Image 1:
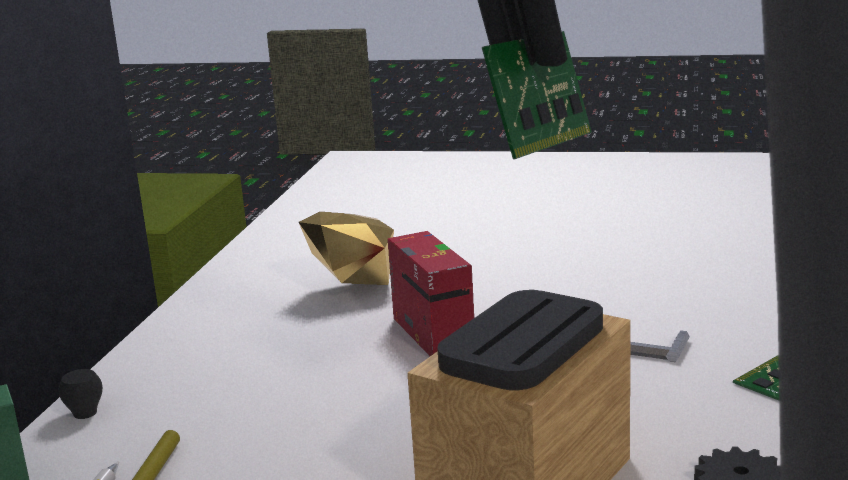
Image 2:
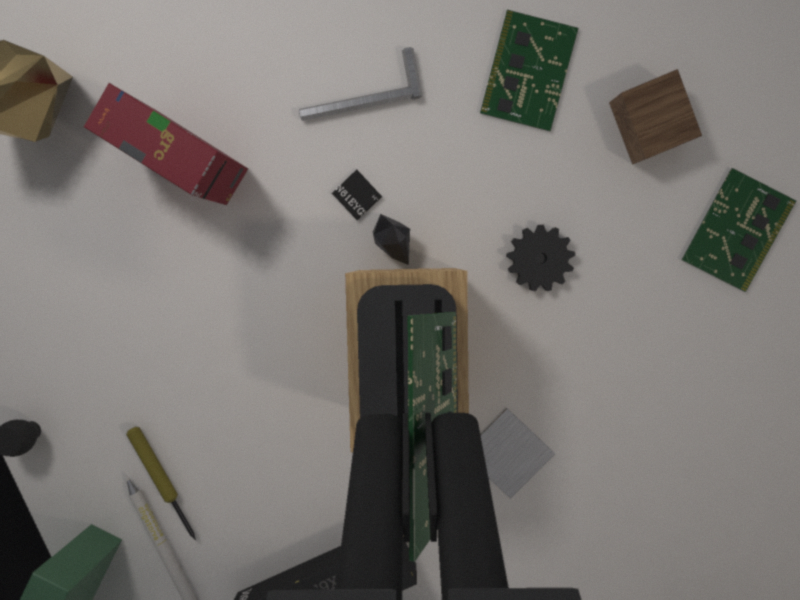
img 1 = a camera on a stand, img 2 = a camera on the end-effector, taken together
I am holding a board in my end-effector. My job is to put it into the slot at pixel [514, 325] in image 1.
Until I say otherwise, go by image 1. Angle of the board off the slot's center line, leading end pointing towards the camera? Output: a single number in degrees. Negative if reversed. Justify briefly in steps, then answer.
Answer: If it were straight, the board would be seen about 74° from end-on
It's seen about 88° from end-on
Its rear end leans 88 - 74 = 14° further from the camera, so its leading end points nearer to the camera
=> +14

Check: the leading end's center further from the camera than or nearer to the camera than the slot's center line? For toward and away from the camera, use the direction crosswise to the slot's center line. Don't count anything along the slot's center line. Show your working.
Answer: Leading end at (554, 145), slot at (514, 325)
Gap along the axis ≈ 86.5 mm
Pushed straight in, it lands at (558, 331)
Its miss has a component of 6.9 px nearer to the camera
Scale that way ≈ 0.94 px/mm
Offset = 6.9 / 0.94 = 7.3 mm
=> nearer

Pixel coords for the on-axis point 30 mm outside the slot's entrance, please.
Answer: (512, 264)

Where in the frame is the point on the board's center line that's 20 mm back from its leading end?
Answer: (541, 99)

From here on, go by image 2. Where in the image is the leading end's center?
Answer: (454, 406)

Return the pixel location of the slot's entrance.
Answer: (399, 366)

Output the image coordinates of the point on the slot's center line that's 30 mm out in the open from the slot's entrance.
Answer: (398, 380)

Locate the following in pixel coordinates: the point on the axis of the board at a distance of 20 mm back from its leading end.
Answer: (438, 418)

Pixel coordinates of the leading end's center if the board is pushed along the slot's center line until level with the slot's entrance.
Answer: (440, 359)

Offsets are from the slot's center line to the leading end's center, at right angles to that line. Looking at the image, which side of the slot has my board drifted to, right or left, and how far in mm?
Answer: Right, 20.5 mm

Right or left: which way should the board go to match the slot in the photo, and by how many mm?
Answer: Left, 20.5 mm

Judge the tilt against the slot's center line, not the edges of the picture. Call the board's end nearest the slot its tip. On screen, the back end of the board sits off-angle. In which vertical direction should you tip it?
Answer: Down

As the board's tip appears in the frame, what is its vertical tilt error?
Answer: Tip tilted down
